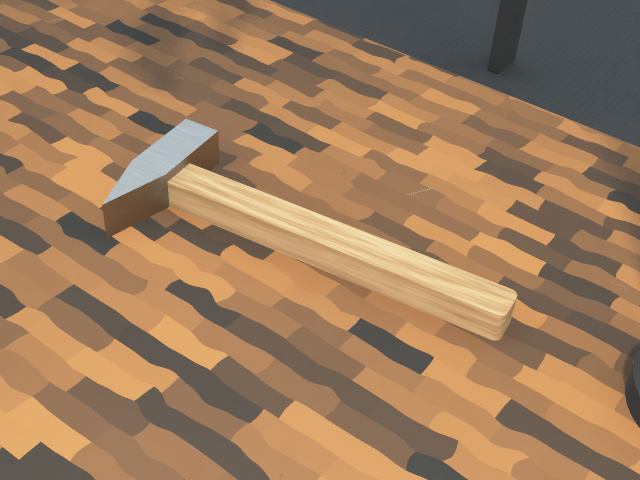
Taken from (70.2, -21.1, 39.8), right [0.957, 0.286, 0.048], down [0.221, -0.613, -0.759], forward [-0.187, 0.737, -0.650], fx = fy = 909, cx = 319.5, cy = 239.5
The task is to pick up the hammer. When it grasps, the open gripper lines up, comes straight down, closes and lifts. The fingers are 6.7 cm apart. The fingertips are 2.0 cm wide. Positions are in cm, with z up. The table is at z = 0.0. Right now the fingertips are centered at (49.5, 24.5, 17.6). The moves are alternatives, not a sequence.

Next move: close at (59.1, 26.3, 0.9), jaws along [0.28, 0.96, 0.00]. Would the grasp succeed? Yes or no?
No

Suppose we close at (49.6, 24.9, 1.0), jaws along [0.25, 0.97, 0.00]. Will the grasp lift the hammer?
Yes.

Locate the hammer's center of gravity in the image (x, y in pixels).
(185, 180)

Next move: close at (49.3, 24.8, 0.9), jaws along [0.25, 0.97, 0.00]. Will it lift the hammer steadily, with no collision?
Yes.
